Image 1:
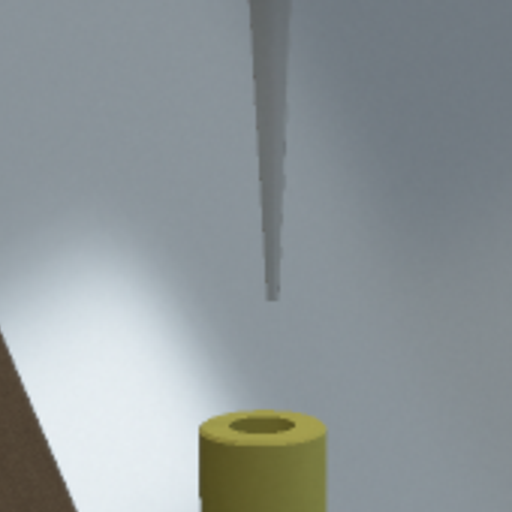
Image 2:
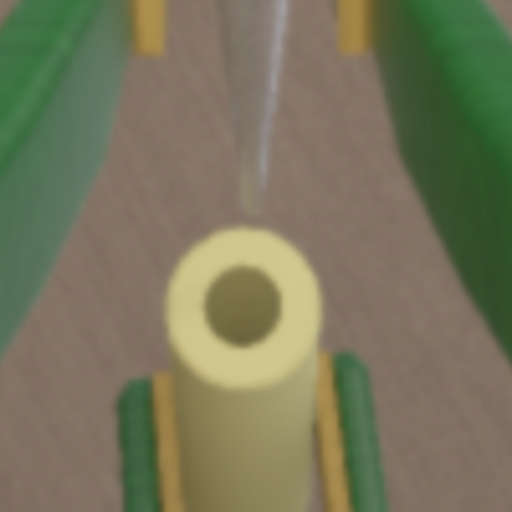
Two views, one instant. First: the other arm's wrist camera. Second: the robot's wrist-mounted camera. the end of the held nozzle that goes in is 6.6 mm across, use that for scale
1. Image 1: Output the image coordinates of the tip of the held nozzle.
[272, 299]
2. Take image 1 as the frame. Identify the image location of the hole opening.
[262, 425]
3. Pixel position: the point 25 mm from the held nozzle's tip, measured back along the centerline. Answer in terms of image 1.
[271, 59]
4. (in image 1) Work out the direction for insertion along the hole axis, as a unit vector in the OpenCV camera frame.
[0.01, 0.97, 0.23]
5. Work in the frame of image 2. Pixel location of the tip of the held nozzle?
[252, 209]
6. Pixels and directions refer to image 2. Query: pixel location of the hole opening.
[242, 305]
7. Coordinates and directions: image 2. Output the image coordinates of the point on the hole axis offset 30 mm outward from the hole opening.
[241, 170]
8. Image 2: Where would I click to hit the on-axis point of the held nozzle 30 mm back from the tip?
[251, 55]
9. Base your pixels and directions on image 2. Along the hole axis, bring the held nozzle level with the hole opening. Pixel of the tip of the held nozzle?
[252, 266]
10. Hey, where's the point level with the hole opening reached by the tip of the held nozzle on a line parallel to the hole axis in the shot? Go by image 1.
[273, 417]
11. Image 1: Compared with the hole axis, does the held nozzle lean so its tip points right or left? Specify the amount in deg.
0.0°
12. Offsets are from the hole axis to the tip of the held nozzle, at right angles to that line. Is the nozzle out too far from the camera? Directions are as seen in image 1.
Yes
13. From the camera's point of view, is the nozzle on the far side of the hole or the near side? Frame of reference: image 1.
The far side
